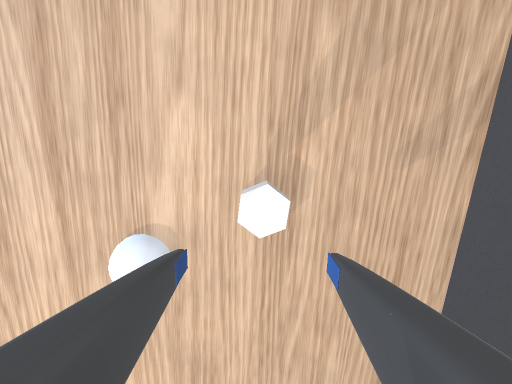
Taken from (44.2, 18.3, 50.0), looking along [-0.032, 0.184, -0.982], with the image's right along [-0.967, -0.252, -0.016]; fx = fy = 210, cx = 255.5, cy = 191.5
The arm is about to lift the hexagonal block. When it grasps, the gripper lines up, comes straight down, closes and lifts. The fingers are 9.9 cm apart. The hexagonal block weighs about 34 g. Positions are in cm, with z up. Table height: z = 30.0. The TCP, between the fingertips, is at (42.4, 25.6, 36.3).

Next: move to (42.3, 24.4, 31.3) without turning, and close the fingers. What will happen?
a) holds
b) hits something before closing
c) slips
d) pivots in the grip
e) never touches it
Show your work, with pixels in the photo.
Open fingertips: (208, 221) and (315, 223)
Their height above the table: 1.3 cm
Way in: clear.
The fingers overlap it by 1.0 cm from their tips.
Width at the pads: 4.3 cm
Once gripped, the pads press on it head-on.
Weight: about 34 g
Center of mass: (263, 208), 1.3 cm horizontally from the middle of where it's gripped
The pads can hold that.
Answer: a

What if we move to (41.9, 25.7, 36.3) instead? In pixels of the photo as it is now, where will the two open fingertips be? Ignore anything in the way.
(194, 261) and (333, 265)

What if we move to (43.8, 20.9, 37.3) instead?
(175, 194) and (335, 198)

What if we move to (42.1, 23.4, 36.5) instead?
(198, 232) and (343, 235)
